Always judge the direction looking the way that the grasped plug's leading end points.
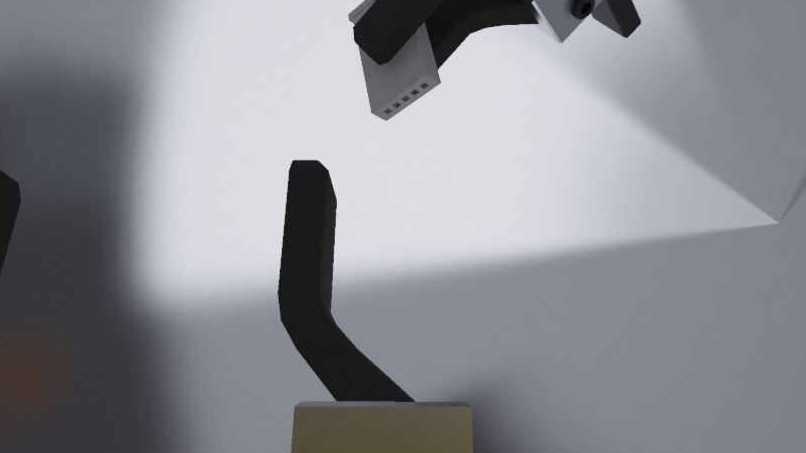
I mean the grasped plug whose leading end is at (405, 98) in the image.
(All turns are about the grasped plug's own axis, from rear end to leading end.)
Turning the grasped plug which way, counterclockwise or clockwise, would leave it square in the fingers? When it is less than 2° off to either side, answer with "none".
counterclockwise
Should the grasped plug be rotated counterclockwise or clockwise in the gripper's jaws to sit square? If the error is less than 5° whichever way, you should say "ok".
counterclockwise
